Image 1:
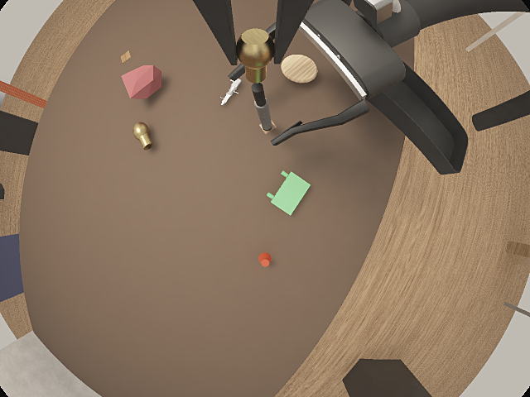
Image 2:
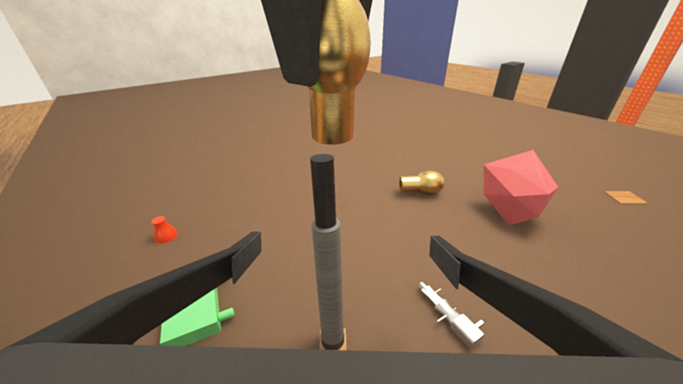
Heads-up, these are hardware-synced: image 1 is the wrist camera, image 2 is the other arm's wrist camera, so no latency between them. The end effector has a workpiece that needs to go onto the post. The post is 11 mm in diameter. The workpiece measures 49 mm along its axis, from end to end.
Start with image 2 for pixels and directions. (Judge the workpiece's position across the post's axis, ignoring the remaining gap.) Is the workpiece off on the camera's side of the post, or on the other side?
the camera's side

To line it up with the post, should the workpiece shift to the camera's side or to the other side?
the other side

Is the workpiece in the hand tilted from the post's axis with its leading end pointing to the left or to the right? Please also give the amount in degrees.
left, 1°

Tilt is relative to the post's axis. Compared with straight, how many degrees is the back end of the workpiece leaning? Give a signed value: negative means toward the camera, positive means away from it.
-8°

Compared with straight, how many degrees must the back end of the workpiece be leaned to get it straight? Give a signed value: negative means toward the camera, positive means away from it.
+8°

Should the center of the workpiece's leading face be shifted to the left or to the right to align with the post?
left

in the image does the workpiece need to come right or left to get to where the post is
left
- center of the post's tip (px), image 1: (257, 87)
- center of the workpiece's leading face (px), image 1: (255, 75)
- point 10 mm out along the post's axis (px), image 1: (255, 82)
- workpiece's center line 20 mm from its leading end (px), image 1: (255, 61)
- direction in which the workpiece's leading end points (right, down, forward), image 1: [-0.02, 0.04, 1.00]
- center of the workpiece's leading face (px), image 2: (332, 135)
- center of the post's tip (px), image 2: (321, 157)
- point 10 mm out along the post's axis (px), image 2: (320, 136)
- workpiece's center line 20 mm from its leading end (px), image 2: (331, 88)
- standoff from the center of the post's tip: 11.3 mm
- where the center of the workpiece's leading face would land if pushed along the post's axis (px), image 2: (333, 160)
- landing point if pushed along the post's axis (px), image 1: (257, 81)
